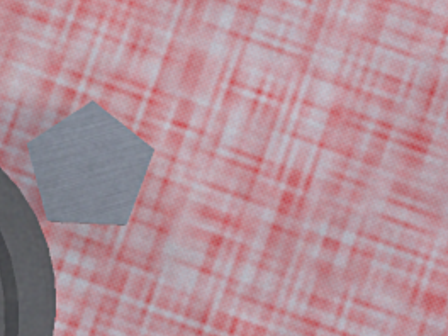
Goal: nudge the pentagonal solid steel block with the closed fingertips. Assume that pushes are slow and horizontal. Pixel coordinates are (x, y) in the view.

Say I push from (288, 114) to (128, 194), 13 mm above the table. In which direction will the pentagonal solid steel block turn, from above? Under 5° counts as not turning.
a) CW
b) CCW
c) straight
a

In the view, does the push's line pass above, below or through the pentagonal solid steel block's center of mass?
Below it

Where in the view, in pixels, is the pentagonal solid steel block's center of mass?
(90, 171)
